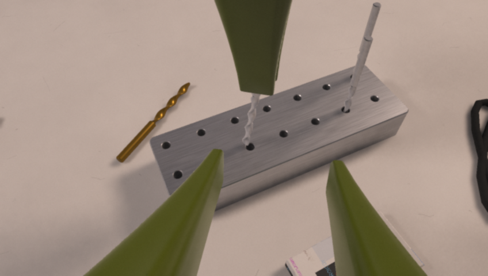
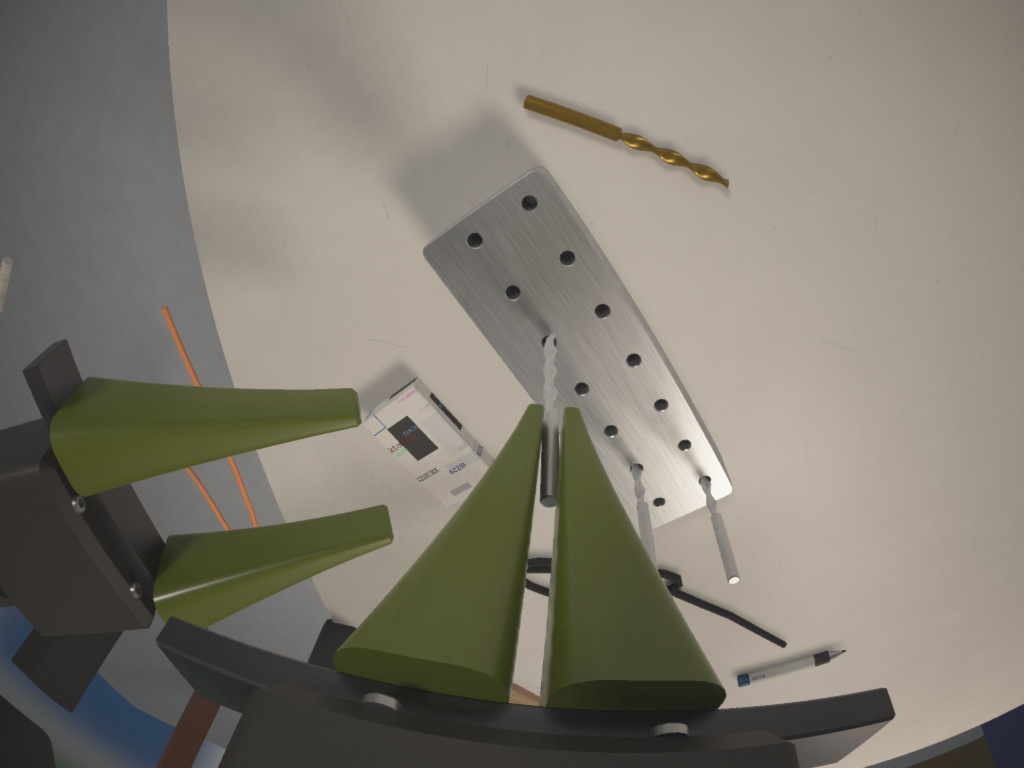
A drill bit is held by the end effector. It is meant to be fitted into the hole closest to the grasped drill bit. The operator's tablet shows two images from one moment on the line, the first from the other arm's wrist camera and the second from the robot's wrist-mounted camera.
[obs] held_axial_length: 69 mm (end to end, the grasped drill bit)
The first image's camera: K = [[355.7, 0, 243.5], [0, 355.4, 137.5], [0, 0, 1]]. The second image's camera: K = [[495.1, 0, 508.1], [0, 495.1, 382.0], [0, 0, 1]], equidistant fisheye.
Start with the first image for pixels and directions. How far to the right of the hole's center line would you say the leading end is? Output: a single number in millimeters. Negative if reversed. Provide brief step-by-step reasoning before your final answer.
Leading end at [245, 142], hole at [250, 146]
Gap along the axis ≈ 2.1 mm
Pushed straight in, it lands at [245, 145]
Its miss has a component of 4.6 px left
Scale that way ≈ 1.81 px/mm
Offset = 4.6 / 1.81 = 2.5 mm
Answer: -2.5
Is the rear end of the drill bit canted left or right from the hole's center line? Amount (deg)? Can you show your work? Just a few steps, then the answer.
Leading end at [245, 142]
30 mm back along its center line: [253, 106]
If it were straight, that would be at [244, 106]
The difference has a component of 8.9 px right
At about 2.07 px/mm, that's 8.9 / 2.07 = 4.3 mm
Its rear end leans asin(4.3 / 30) = 8° that way, so its leading end points left
Answer: right, 8°
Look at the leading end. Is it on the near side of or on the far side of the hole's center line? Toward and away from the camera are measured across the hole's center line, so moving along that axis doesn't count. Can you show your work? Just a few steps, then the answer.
The first image: leading end at [245, 142], hole at [250, 146]
The second image: leading end at [550, 337], hole at [548, 342]
Let g be the gap along the axis, d the offset away from the first image's camera, and s the offset to the right in the first image
s ≈ -2.5 mm
In the first image it looks 2.1 mm out along the axis: 0.58 g + 0.81 d + 0.01 s = 2.1
In the second image it looks 0.4 mm across the axis (right is positive): 0.97 d + 0.24 s = 0.4
Solving: g = 2.2 mm, d = 1.0 mm
Answer: far side
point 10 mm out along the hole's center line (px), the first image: [250, 135]
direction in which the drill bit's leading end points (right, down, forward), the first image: [-0.13, 0.61, 0.79]
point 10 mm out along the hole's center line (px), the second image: [547, 355]
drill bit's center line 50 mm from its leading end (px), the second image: [550, 443]
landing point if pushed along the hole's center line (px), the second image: [550, 335]
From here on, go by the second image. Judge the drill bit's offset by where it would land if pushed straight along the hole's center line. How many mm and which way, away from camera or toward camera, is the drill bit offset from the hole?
2.7 mm toward the camera.
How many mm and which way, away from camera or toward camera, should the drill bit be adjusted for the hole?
2.7 mm away from the camera.
